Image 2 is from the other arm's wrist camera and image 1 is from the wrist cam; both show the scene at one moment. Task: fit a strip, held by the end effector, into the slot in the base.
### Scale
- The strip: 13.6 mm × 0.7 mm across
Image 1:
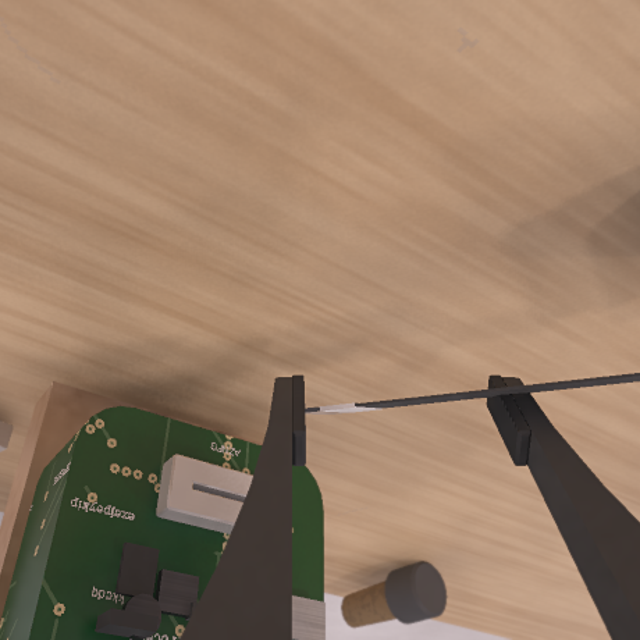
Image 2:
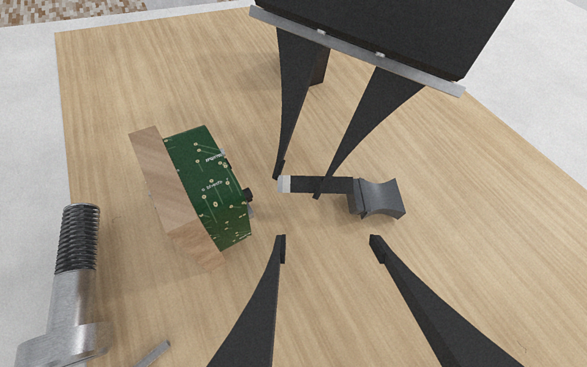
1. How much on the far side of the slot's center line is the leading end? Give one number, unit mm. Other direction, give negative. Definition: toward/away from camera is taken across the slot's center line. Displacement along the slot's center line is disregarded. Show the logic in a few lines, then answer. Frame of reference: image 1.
Image 1: leading end at (313, 412), slot at (226, 494)
Image 2: leading end at (277, 183), slot at (241, 198)
Let g be the gap along the axis, d the offset away from image 1's camera, and s the offset downward in image 1
s ≈ -3.1 mm
In image 1 it looks 19.2 mm out along the axis: 0.55 g + 0.83 d + 0.02 s = 19.2
In image 2 it looks 30.0 mm out along the axis: 0.99 g - 0.03 d + 0.12 s = 30.0
Solving: g = 30.8 mm, d = 2.8 mm
Final answer: 2.8

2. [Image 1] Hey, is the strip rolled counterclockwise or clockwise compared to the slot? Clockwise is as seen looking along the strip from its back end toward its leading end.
counterclockwise

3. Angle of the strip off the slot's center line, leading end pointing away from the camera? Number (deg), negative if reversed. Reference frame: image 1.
-22

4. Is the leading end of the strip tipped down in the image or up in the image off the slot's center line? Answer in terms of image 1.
up

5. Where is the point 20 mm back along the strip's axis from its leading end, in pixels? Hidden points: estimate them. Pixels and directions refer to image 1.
(428, 399)

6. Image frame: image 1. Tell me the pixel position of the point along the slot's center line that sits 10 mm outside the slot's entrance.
(252, 476)

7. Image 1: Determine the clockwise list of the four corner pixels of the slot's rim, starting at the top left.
(193, 482), (257, 499), (257, 505), (193, 488)

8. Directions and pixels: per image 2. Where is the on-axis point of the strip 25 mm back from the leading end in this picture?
(309, 184)

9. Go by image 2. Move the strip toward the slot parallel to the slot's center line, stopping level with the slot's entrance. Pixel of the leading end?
(241, 201)

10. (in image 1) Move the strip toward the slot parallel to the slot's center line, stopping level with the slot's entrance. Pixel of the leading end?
(227, 473)

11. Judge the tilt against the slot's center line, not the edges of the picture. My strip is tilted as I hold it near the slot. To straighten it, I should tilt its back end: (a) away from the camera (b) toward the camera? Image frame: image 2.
a

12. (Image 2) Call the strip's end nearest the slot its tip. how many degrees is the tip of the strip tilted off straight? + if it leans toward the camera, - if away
-21°
